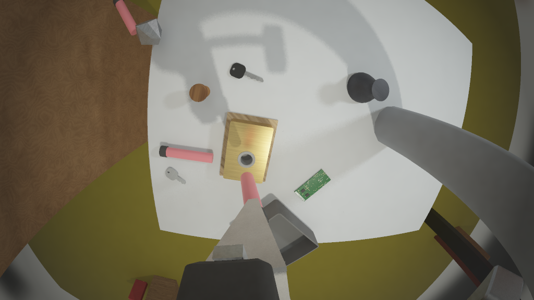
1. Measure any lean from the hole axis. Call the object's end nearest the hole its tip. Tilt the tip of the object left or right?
Right
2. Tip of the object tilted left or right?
Left
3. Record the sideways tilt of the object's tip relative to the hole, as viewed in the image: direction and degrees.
Left, 5°
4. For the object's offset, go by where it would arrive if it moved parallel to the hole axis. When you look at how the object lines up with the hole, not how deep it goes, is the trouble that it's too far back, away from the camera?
No
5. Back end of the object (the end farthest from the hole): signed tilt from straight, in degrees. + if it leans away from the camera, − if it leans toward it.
-5°
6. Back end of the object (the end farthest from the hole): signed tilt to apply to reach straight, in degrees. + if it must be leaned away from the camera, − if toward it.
5°
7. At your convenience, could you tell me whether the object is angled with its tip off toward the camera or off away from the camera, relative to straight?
Away
